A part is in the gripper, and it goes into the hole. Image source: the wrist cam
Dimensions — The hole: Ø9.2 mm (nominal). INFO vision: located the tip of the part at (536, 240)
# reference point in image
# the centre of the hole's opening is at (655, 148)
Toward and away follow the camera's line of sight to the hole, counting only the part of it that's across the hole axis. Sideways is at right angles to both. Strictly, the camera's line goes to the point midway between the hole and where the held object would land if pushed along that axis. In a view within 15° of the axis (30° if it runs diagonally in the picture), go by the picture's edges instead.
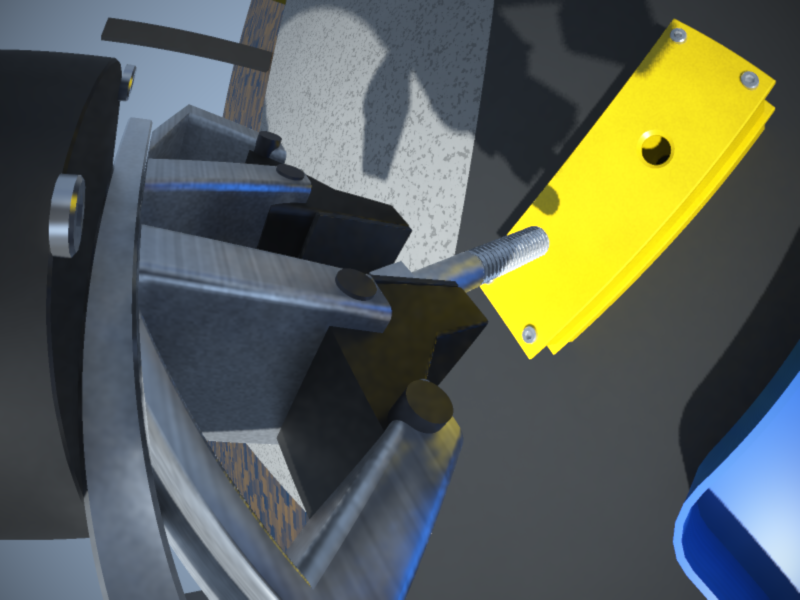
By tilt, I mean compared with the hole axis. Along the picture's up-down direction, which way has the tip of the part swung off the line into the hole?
Upward

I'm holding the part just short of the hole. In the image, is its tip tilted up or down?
Up

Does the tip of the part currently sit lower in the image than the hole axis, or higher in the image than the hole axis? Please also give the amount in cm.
lower, 3.90 cm

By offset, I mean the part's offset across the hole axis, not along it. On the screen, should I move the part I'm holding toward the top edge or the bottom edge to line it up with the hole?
top

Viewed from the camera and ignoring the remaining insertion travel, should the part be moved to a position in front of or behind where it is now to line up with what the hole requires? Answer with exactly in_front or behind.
in_front

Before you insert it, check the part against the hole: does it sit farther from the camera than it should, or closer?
Farther
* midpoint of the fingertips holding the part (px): (402, 303)
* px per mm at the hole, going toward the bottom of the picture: 3.3
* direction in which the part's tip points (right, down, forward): [0.78, -0.34, 0.53]

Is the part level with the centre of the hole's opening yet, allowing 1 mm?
no
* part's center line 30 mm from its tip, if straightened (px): (458, 219)
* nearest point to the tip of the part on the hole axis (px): (632, 116)
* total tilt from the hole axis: 22°
